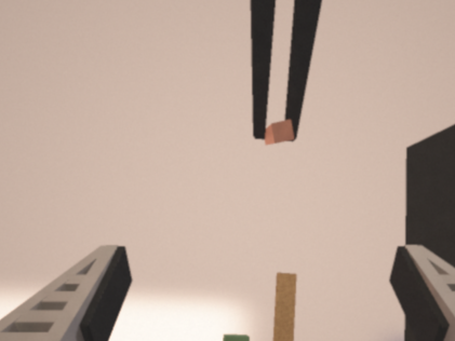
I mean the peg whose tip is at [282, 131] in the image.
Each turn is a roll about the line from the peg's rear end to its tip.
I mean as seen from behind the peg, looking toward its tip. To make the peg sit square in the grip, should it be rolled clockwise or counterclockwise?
counterclockwise

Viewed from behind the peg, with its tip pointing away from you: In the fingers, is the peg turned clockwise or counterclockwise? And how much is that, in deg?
clockwise, 15.7 degrees
